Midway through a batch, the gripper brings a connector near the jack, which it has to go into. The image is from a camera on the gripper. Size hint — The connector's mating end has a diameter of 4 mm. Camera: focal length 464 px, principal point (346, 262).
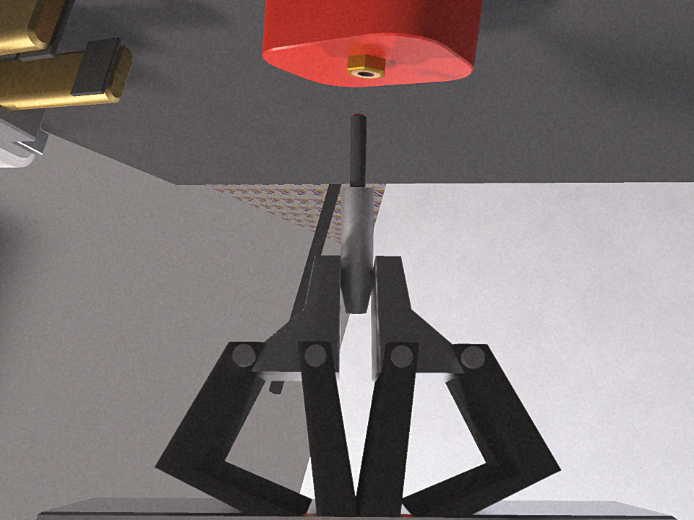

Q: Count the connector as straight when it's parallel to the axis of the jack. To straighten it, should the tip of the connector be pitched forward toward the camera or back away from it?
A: The tip should be pitched forward toward the camera.
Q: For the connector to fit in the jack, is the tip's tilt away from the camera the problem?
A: Yes
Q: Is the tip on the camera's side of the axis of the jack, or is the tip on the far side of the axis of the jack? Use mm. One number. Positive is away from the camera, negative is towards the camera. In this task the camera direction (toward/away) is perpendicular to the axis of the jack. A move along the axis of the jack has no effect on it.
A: -2
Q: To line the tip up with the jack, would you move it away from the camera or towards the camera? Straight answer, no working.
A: away
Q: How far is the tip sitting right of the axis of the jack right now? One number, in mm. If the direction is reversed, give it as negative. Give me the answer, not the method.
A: -1
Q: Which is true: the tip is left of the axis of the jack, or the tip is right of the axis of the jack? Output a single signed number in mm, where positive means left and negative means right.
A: 1
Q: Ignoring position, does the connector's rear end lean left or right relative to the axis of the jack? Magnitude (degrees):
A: right, 5°
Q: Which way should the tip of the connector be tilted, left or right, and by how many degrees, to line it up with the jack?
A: Right, 5 degrees
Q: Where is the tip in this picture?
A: (358, 115)
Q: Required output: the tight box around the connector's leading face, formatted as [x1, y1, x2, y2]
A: [352, 113, 364, 116]
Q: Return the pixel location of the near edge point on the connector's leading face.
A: (358, 113)
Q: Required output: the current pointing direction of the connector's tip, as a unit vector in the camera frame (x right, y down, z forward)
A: [0.01, -1.00, -0.07]
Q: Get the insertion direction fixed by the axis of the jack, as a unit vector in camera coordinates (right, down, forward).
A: [0.10, -0.98, -0.14]
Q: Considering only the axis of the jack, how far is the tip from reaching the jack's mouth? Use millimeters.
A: 10 mm
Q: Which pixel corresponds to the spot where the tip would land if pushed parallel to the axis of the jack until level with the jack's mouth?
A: (362, 71)
